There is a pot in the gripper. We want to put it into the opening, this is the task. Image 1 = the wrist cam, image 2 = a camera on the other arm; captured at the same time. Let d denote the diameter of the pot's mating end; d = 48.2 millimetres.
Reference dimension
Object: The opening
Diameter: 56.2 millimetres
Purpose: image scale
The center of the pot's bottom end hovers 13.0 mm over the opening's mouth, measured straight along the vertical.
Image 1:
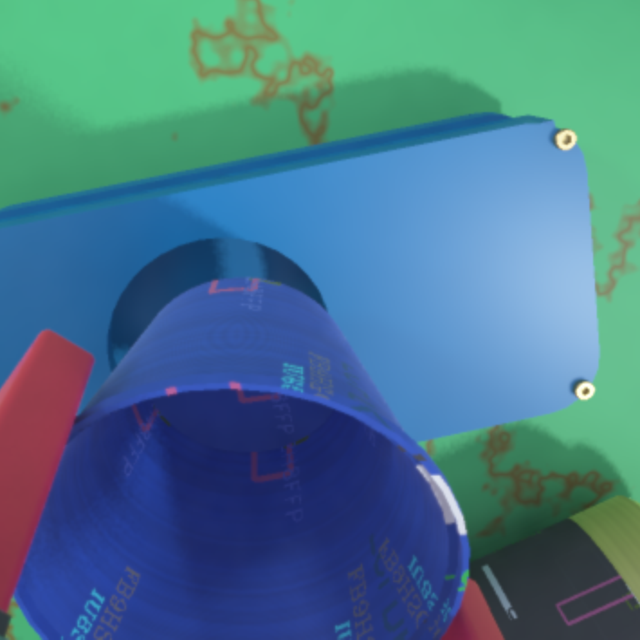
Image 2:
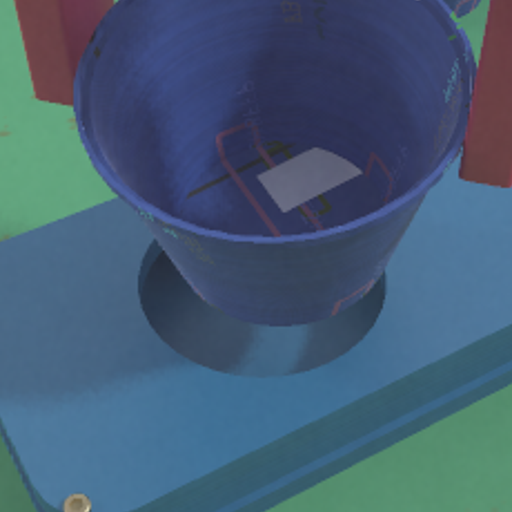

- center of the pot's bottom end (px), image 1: [244, 370]
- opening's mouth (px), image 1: [221, 345]
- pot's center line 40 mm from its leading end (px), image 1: [236, 525]
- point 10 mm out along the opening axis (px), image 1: [222, 366]
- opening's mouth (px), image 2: [262, 276]
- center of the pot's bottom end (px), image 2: [282, 229]
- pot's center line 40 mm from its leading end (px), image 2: [275, 106]
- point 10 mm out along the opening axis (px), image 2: [261, 246]
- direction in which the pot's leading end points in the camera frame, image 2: [0.06, 0.53, 0.85]
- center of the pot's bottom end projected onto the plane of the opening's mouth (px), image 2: [281, 269]
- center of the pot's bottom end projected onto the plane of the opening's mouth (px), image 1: [241, 343]

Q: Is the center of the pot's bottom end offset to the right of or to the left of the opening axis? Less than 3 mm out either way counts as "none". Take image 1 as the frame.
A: right

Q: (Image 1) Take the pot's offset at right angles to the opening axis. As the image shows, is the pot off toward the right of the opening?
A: Yes

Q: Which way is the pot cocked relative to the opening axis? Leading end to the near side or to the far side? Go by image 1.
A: near side

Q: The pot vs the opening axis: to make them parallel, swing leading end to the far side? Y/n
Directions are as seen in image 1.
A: yes

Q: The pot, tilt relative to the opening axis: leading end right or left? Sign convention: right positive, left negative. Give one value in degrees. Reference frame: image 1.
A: 7

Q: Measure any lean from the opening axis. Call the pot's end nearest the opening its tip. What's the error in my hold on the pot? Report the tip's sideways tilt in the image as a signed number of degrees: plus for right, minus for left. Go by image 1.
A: 7°
